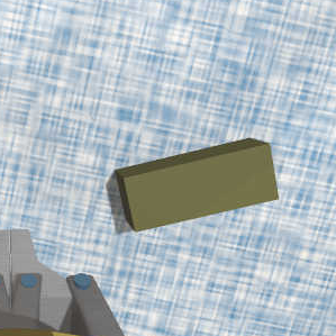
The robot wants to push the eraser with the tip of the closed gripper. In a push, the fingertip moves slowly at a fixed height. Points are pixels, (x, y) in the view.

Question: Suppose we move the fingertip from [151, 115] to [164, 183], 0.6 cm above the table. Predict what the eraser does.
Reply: It slides, and turns counterclockwise by about 35° (seen from above).
